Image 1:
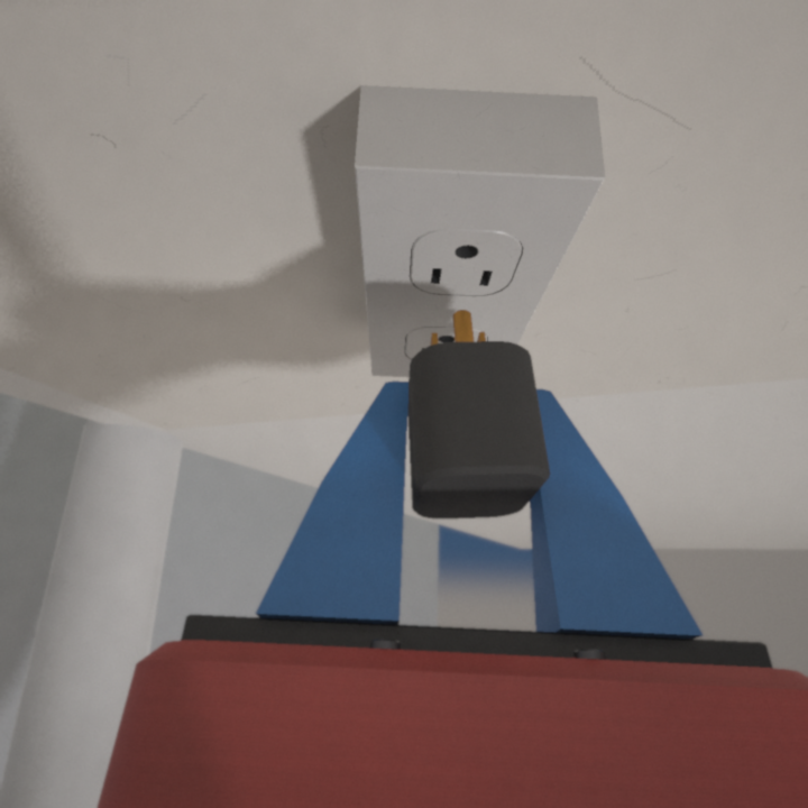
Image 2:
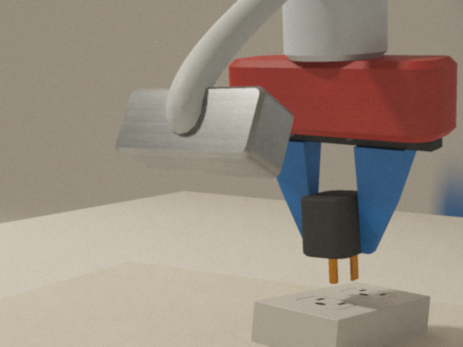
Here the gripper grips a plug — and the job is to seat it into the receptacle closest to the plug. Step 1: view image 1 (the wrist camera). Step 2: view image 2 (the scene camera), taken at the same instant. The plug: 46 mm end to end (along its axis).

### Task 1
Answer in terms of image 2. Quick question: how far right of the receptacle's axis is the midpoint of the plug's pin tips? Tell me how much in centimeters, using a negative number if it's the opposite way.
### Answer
0.58
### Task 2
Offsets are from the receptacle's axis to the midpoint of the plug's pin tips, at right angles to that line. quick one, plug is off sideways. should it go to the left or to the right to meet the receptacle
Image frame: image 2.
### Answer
to the left
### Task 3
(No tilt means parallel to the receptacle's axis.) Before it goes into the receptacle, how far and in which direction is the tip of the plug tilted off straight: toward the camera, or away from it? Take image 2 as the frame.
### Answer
4.4° away from the camera
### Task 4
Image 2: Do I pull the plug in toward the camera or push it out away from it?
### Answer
Pull it in toward the camera, 11.6 mm.
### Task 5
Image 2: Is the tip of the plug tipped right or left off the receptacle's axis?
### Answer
Right
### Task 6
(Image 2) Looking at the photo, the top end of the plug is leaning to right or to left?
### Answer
left
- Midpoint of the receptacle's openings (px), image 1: (463, 266)
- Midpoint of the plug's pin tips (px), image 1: (459, 327)
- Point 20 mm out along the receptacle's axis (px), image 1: (463, 339)
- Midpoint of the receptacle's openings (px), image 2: (326, 302)
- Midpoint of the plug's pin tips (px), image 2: (339, 280)
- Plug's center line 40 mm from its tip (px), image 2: (336, 206)
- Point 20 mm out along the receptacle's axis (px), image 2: (329, 264)
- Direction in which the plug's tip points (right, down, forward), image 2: [0.05, 1.00, 0.09]
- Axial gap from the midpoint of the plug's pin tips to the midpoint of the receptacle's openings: 1.01 cm
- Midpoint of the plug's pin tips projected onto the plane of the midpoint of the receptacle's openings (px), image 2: (337, 299)
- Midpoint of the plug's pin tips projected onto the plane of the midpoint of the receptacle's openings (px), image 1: (459, 293)
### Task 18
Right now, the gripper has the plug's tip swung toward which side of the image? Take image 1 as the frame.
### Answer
Left
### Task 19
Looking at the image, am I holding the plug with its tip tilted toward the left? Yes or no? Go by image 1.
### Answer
Yes
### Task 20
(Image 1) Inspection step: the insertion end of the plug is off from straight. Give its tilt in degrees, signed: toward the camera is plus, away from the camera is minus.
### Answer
-6.8°
